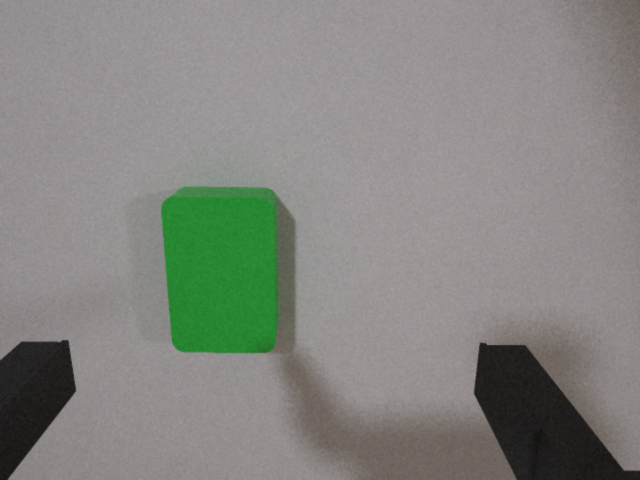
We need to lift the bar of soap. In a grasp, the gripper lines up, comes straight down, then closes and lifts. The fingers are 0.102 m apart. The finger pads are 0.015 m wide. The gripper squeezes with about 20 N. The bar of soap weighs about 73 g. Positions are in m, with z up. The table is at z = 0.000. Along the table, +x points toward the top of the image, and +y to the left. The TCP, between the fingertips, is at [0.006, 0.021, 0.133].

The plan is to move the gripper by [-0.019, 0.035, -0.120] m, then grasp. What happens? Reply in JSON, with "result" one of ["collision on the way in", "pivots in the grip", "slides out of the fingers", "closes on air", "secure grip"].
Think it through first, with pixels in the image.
Open fingertips: [120, 268] and [328, 269]
Their height above the table: 0.013 m
Way in: clear.
The fingers overlap it by 0.010 m from their tips.
Width at the pads: 0.050 m
Once gripped, the pads press on it head-on.
Weight: about 73 g
Center of mass: [224, 270], 0.001 m horizontally from the middle of where it's gripped
The pads can hold that.
Answer: {"result": "secure grip"}

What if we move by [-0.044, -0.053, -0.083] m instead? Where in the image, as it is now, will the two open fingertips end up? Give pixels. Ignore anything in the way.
[298, 352] and [532, 354]

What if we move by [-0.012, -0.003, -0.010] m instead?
[105, 383] and [470, 385]

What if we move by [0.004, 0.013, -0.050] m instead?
[100, 278] and [396, 280]

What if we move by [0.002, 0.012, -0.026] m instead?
[70, 314] and [410, 317]

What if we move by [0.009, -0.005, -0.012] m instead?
[106, 314] and [484, 316]

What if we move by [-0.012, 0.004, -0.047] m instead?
[127, 323] and [420, 325]

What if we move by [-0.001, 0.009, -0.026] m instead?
[83, 321] and [422, 323]
